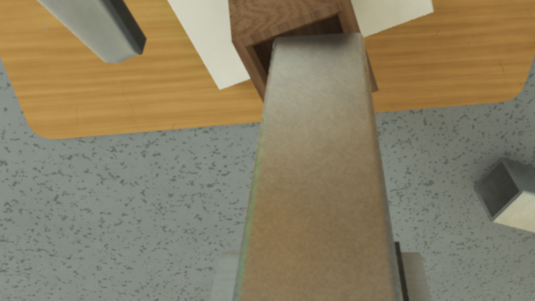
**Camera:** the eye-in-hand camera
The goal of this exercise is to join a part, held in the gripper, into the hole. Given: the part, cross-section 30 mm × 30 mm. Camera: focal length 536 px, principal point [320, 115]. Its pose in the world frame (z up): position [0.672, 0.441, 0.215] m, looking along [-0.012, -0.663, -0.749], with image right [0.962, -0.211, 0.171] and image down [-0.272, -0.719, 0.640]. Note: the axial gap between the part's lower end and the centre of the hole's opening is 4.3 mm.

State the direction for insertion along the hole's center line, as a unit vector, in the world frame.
[0.00, 0.00, -1.00]

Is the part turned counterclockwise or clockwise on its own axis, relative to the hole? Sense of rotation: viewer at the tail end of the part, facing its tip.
Clockwise

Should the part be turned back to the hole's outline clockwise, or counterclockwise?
counterclockwise

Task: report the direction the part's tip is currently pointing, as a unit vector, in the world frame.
[0.14, -0.15, -0.98]

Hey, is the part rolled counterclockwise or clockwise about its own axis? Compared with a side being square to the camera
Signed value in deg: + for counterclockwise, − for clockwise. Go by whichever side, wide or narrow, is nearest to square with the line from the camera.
4

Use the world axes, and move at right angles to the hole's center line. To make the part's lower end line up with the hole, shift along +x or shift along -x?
-x

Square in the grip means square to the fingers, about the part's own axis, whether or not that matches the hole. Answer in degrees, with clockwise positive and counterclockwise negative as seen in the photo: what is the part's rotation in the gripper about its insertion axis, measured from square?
-4°

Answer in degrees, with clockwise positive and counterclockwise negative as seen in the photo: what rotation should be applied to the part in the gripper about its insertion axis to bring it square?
+4°

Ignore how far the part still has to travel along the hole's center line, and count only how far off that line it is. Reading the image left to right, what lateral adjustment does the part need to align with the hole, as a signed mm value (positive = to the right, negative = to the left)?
-3.1 mm

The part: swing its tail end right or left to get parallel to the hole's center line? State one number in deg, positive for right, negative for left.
8

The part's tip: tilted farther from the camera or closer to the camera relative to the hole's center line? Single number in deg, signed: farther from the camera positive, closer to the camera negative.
8

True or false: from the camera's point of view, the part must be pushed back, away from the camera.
False

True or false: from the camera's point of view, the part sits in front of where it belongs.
False
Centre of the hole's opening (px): [309, 67]
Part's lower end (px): [321, 74]
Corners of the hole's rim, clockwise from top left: [253, 49], [339, 17], [361, 84], [284, 112]
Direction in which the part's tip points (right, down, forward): [0.00, -0.56, 0.83]
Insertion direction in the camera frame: [-0.17, -0.64, 0.75]
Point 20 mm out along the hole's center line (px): [319, 103]
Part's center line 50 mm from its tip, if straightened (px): [352, 180]
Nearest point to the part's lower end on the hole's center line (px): [311, 74]
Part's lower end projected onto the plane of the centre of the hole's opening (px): [318, 67]
